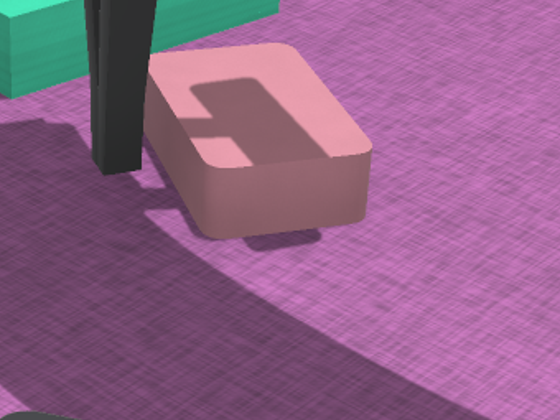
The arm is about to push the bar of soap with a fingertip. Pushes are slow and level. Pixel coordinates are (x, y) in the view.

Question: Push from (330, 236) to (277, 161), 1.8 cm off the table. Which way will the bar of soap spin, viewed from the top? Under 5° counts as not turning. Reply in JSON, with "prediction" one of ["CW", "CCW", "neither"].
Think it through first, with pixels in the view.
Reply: In the view, it goes mostly up.
The center of mass is at (250, 134). Projected to the push's height, it's at (251, 121).
The push's line passes through the center of mass.
Pushing up, through the center of mass, slides it with almost no turn.
Answer: {"prediction": "neither"}
